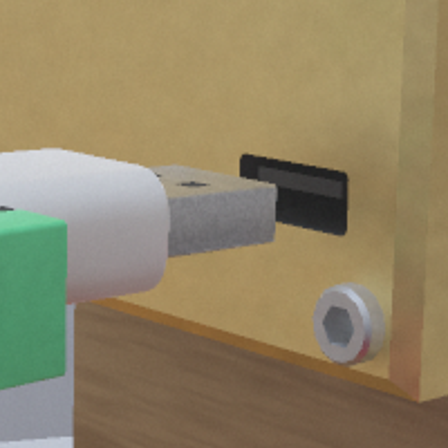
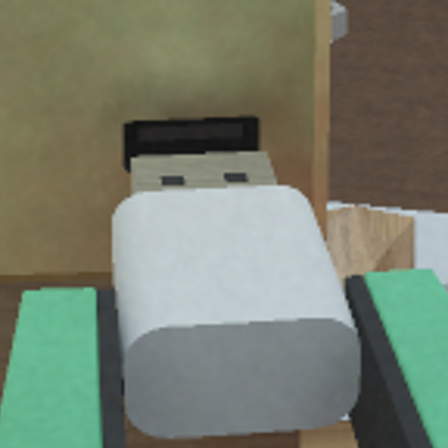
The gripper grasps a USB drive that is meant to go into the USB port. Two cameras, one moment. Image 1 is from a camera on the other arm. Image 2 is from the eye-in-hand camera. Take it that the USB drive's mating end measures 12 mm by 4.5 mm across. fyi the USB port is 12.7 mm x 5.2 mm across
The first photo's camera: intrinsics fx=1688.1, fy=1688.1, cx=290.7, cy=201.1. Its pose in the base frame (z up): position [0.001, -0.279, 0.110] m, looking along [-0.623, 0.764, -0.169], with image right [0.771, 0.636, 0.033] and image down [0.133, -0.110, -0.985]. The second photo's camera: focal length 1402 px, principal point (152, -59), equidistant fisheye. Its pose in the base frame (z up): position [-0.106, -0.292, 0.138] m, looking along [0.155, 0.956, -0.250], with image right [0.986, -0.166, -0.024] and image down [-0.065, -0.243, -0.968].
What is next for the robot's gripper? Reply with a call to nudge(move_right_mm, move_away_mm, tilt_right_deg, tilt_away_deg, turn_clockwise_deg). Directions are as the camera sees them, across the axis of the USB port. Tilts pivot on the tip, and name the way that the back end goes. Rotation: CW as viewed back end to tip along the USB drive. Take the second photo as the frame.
nudge(-0.1, 0.0, 0, 0, 0)
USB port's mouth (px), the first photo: (291, 193)
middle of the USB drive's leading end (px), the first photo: (224, 202)
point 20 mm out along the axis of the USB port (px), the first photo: (94, 218)
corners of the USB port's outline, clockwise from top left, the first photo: (240, 152), (349, 172), (346, 237), (238, 213)
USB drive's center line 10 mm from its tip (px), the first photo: (124, 214)
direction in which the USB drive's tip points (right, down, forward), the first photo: [0.72, -0.09, 0.69]
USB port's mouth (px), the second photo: (191, 144)
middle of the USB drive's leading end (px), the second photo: (198, 176)
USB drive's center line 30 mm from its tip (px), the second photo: (236, 351)
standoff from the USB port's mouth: 7.3 mm
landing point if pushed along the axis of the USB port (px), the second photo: (192, 144)
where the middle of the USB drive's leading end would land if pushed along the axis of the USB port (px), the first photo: (292, 193)
